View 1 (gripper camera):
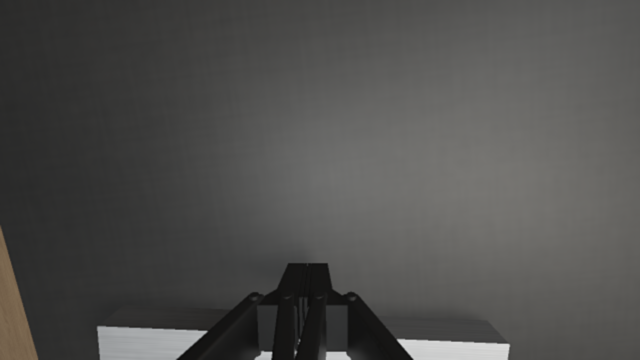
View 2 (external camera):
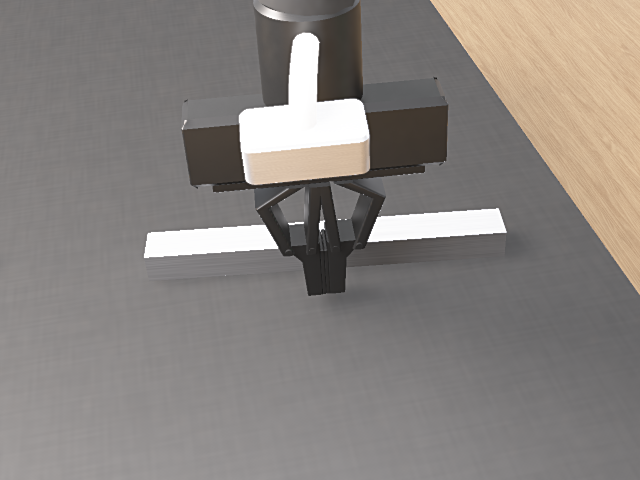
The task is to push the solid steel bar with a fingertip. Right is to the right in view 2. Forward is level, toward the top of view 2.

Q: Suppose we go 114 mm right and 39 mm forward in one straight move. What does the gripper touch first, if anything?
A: The solid steel bar
